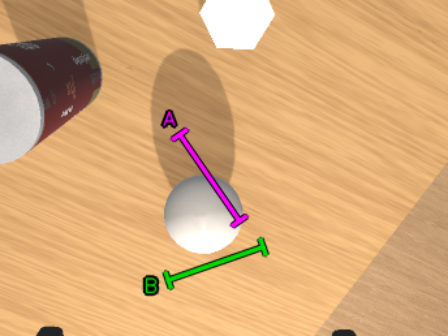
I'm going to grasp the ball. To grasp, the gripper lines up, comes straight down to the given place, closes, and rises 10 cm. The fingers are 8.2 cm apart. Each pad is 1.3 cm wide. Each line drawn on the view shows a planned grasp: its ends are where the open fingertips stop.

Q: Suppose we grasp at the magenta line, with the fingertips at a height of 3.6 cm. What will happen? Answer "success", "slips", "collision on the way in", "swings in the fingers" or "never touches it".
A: collision on the way in
